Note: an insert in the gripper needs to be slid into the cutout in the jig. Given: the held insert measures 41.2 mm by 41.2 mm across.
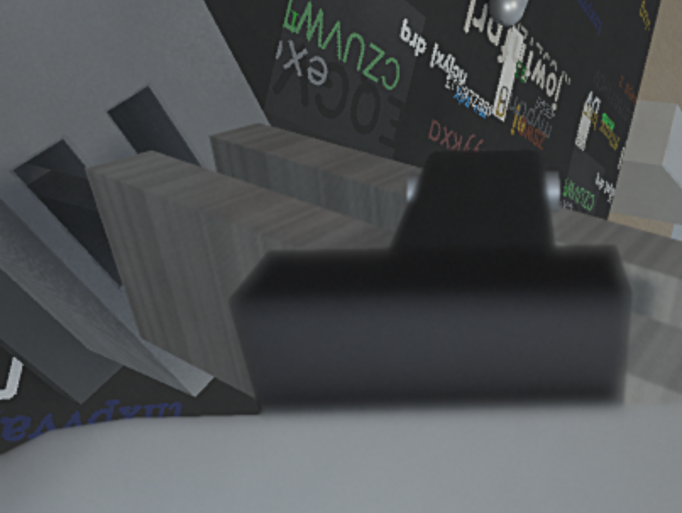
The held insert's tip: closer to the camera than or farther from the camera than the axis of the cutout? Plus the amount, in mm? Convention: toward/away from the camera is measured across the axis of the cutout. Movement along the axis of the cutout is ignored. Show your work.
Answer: Tip at (201,226), cutout at (136,188)
Gap along the axis ≈ 46.2 mm
Pushed straight in, it lands at (89,196)
Its miss has a component of 43.0 px closer to the camera
Scale that way ≈ 3.79 px/mm
Offset = 43.0 / 3.79 = 11.3 mm
So: Closer, 11.3 mm
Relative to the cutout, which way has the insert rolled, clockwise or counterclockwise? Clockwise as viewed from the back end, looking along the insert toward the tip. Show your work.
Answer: Across its tip, its midline runs from (181,142) to (218,299)
Matched to the cutout, that would run from (153,155) to (240,284)
So it's rolled about 19° clockwise
So: Clockwise
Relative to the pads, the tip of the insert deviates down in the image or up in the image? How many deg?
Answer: Up, 4°
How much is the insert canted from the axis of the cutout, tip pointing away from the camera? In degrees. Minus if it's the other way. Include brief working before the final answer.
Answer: Tip at (201,226)
50 mm back along its center line: (359,288)
If it were straight, that would be at (360,269)
The difference has a component of 5.1 px farther from the camera
At about 3.26 px/mm, that's 5.1 / 3.26 = 1.6 mm
Its back end leans asin(1.6 / 50) = 2° that way, so its tip points closer to the camera
So: -2
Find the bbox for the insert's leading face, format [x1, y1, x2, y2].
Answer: [91, 122, 280, 337]
